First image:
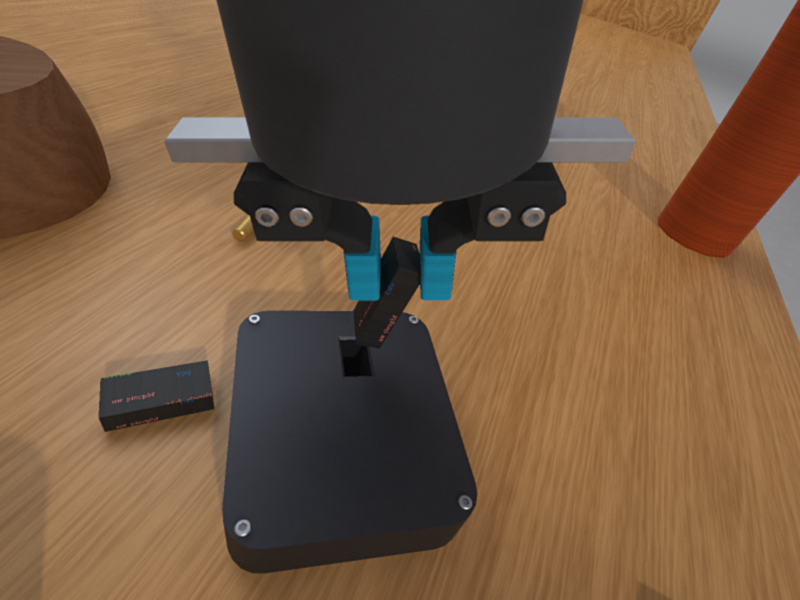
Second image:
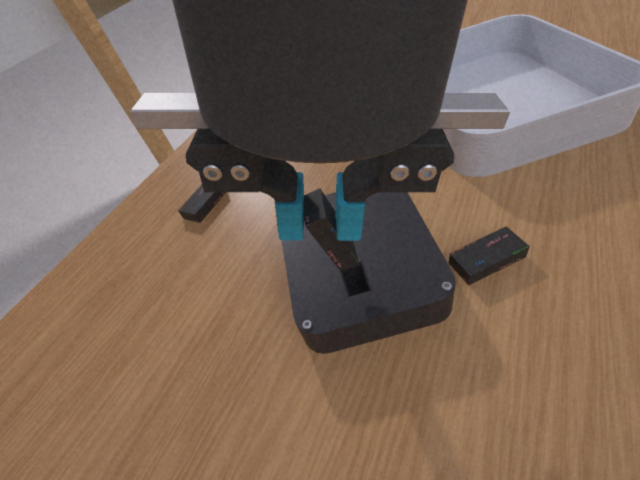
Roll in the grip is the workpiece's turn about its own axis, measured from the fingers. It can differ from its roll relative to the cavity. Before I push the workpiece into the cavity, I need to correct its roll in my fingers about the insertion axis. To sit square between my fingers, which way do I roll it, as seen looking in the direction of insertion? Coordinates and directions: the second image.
Clockwise

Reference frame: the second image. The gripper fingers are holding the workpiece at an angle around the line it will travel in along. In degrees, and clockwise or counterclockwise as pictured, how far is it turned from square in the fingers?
8.4 degrees, counterclockwise

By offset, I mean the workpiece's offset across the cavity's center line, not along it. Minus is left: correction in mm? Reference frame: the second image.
1 mm

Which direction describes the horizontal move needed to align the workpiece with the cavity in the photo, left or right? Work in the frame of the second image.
Right

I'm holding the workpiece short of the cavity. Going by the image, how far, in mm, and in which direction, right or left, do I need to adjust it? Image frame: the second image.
1 mm, right

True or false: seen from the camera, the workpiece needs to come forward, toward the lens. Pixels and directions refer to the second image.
True

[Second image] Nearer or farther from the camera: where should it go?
nearer

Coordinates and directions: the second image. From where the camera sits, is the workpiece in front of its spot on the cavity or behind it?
behind

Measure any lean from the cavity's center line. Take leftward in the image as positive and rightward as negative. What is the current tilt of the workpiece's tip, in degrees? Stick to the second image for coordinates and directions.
-14.2°

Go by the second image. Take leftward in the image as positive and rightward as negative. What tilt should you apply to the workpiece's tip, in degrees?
14.2°

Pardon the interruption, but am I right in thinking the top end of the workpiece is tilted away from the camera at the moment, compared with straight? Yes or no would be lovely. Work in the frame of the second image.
No

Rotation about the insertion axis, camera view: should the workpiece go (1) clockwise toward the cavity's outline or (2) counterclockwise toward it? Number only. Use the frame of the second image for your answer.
2

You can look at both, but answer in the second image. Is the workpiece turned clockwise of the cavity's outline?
Yes.

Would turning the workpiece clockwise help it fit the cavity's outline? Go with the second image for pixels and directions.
No.
